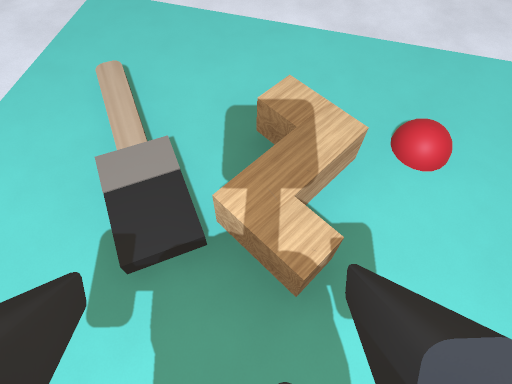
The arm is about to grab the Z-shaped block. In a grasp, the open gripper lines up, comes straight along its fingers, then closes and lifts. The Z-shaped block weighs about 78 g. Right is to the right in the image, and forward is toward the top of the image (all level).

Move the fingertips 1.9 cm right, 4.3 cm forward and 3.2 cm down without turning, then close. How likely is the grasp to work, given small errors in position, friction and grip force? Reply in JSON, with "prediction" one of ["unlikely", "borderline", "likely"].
{"prediction": "borderline"}
